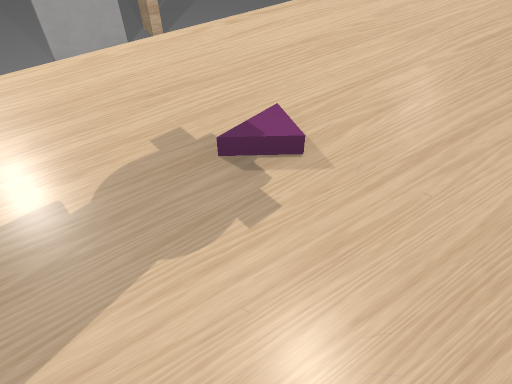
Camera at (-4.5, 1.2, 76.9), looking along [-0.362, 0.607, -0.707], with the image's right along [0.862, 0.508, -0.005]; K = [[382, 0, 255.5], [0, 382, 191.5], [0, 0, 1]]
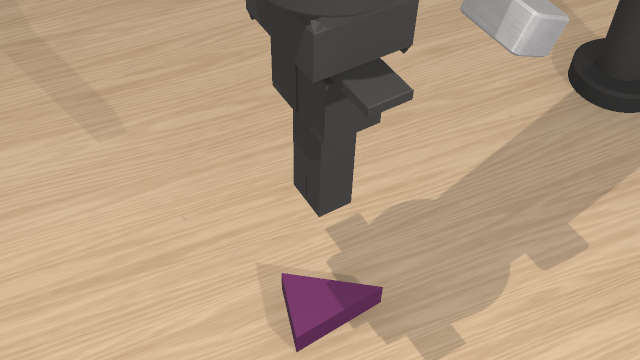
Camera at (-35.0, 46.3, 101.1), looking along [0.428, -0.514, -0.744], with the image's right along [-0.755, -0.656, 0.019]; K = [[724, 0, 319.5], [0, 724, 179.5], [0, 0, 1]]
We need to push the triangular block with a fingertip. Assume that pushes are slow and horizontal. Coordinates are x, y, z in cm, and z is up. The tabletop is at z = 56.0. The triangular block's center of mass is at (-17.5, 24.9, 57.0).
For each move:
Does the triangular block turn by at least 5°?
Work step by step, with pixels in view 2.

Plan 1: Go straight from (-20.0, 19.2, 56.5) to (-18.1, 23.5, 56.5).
Center of mass: (320, 306)
Path: (396, 280) to (339, 302)
The line of the push goes through the center of mass.
The fingertip meets that side 56° from head-on, so it slides along it, and the force ends up left of the center of mass.
That turns it clockwise.
Answer: Yes.
